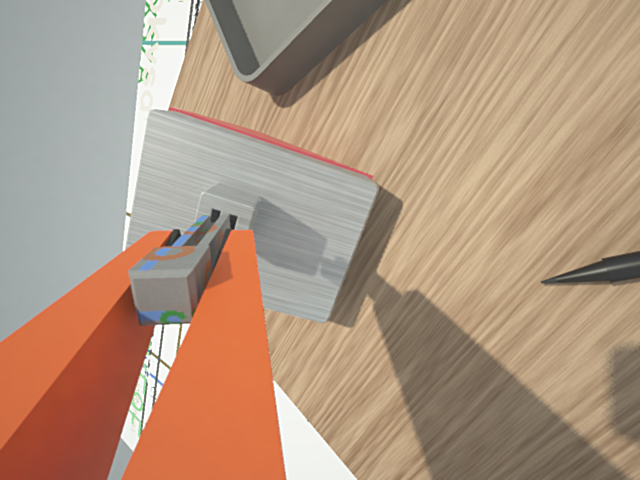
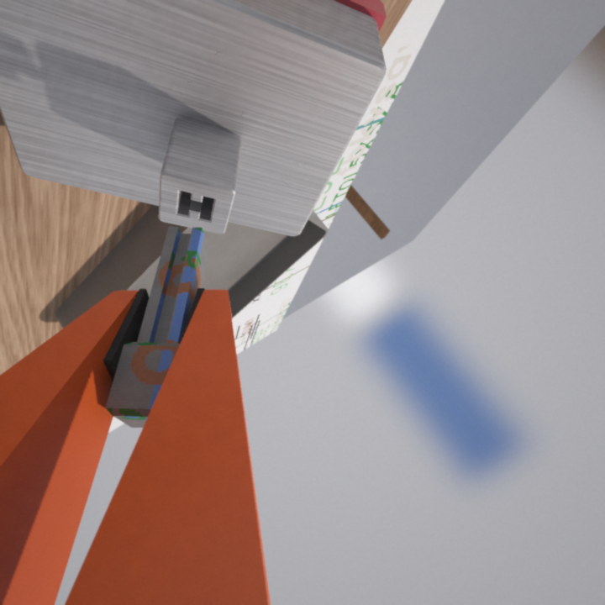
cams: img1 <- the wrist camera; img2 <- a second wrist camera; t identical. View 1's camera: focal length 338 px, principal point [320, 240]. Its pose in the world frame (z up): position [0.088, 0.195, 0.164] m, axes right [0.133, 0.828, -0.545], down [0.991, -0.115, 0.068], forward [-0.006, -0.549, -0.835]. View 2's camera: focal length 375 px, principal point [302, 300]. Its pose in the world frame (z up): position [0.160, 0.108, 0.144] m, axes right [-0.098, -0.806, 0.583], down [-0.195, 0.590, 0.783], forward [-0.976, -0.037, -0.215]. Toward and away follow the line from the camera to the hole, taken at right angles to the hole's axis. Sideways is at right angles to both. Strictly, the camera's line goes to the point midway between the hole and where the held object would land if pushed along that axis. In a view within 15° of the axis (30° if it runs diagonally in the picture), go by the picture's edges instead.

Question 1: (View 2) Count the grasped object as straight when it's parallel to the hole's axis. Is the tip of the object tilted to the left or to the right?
The tip is tilted to the right.
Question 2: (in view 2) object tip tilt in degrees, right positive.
2
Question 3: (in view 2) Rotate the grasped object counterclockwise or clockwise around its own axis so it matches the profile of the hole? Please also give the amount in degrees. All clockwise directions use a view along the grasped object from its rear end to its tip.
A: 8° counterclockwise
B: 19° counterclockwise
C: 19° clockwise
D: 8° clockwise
C
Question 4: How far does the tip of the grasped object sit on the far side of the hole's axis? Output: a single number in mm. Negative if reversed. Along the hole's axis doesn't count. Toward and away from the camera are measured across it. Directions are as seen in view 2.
2
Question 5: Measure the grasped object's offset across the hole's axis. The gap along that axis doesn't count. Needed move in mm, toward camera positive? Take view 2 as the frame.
2 mm
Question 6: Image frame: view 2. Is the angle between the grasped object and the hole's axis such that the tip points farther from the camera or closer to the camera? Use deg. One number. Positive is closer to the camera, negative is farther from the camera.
0
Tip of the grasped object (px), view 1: [216, 227]
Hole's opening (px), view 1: [222, 224]
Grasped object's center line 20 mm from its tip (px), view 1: [198, 253]
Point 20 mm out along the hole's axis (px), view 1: [204, 246]
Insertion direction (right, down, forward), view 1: [-0.05, -0.31, 0.95]
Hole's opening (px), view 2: [195, 207]
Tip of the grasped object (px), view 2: [189, 237]
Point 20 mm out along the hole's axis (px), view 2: [182, 276]
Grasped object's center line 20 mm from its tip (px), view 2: [172, 312]
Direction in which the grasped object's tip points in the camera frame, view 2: [0.02, -0.86, 0.52]
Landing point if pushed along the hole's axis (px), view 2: [194, 211]
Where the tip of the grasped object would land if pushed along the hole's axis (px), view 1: [223, 220]
